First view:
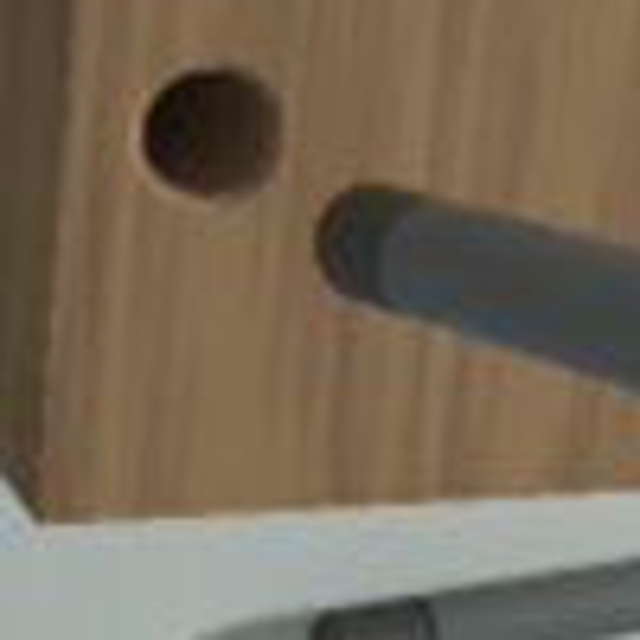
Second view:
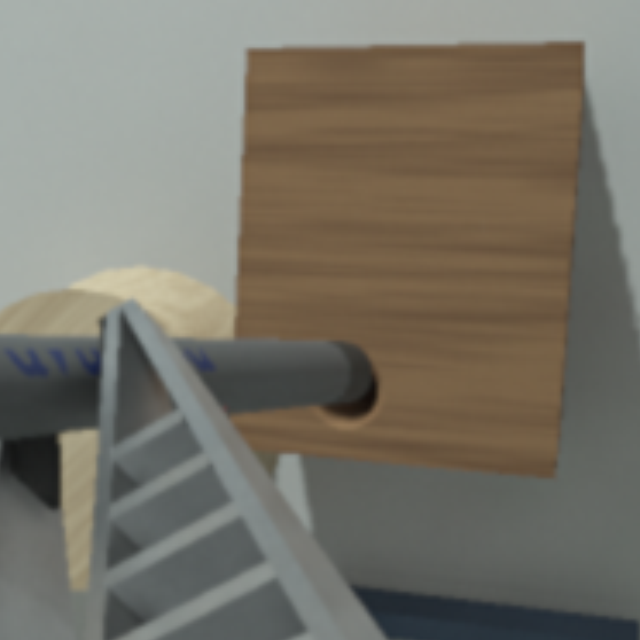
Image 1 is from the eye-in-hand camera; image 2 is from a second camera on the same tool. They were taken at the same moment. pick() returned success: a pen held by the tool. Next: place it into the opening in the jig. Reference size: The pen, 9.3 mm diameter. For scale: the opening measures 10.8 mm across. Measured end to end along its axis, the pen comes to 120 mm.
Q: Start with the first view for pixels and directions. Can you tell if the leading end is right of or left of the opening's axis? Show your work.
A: Leading end at (363, 240), opening at (210, 136)
Gap along the axis ≈ 20.1 mm
Pushed straight in, it lands at (273, 172)
Its miss has a component of 58.1 px right
Scale that way ≈ 12.18 px/mm
Offset = 58.1 / 12.18 = 4.8 mm
Answer: right

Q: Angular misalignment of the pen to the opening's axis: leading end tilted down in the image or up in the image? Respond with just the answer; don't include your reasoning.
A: down

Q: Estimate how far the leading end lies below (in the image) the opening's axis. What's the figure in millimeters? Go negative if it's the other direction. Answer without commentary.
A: 4.0

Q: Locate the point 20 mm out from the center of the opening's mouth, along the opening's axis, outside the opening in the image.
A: (296, 202)

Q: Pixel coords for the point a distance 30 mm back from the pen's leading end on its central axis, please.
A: (565, 298)

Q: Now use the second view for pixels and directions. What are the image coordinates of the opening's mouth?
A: (345, 391)

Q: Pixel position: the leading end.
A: (344, 371)

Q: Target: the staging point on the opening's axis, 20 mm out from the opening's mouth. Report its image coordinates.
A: (323, 406)

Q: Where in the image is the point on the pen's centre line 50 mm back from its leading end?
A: (211, 377)

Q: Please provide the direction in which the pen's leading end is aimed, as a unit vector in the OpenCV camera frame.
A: [0.51, 0.00, 0.86]

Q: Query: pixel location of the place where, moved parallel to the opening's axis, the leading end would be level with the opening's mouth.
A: (364, 359)

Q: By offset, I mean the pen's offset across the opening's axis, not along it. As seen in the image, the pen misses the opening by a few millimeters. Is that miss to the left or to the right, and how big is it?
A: To the right, 3.1 mm
